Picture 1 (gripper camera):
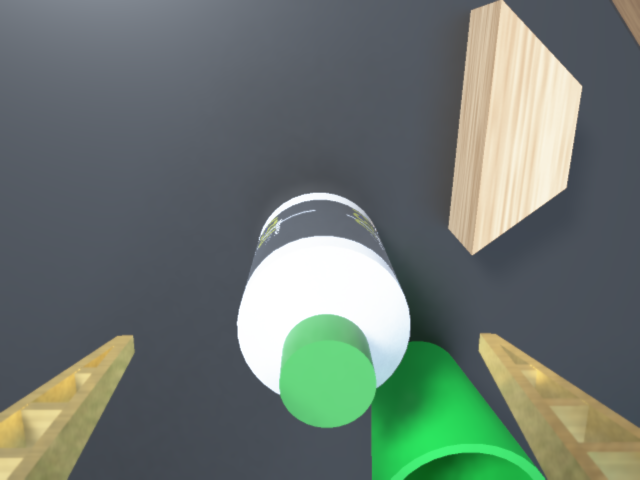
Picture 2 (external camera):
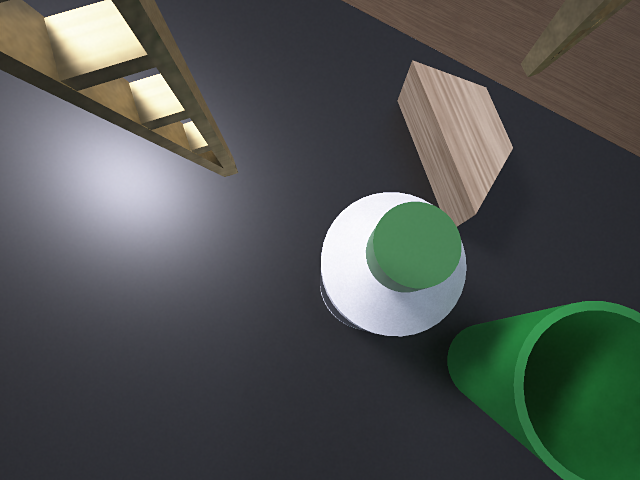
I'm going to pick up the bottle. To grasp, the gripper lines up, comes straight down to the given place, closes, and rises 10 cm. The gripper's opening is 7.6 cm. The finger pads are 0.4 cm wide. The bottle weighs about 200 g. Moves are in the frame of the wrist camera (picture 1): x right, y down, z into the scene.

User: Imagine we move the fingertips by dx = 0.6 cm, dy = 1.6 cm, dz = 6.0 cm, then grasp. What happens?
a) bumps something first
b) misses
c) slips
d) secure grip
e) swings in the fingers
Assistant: d

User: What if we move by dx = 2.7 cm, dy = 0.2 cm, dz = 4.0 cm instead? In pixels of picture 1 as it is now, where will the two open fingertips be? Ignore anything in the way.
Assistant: [273, 325] and [537, 324]

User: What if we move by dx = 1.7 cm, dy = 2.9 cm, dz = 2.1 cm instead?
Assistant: [224, 444] and [522, 442]
